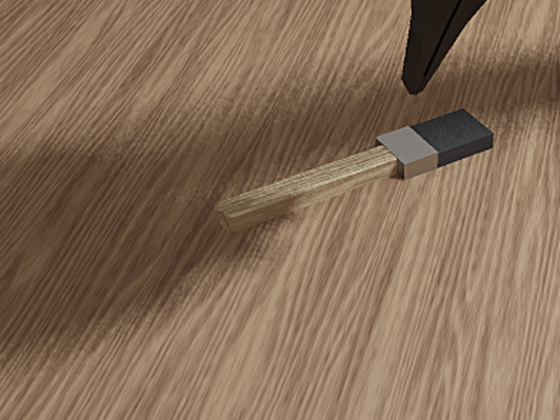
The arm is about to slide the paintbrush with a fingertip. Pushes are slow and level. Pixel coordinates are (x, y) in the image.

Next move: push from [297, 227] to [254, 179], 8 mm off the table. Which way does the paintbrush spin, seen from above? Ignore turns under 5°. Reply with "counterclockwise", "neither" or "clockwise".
clockwise
